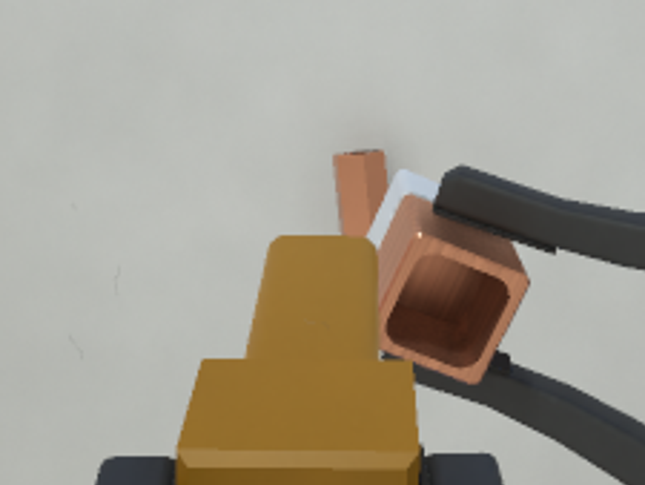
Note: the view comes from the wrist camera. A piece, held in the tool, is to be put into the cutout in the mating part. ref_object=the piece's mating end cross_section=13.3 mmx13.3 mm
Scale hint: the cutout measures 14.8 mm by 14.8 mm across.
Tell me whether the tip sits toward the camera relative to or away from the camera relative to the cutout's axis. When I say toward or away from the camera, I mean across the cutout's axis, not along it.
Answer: toward
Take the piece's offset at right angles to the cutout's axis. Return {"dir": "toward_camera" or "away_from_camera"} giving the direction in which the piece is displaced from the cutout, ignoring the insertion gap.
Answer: {"dir": "toward_camera"}
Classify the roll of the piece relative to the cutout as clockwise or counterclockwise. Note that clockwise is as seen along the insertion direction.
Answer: counterclockwise
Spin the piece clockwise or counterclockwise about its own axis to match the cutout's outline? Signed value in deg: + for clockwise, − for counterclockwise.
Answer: 23
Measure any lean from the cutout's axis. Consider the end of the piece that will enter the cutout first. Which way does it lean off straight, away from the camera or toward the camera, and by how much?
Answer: Away from the camera, 2°
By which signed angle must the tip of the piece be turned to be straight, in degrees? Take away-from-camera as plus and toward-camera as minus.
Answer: -2°
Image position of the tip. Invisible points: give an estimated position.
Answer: (322, 286)
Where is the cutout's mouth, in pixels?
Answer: (447, 311)
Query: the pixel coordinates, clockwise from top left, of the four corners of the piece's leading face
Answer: (271, 237), (373, 239), (372, 334), (272, 332)
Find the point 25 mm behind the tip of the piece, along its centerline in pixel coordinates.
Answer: (315, 365)
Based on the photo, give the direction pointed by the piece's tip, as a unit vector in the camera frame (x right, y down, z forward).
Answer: [-0.05, -0.36, 0.93]
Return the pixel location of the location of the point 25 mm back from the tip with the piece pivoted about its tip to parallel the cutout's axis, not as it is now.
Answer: (327, 370)
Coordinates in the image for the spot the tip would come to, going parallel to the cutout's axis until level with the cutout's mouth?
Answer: (319, 230)
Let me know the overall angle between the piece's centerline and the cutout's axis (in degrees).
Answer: 3
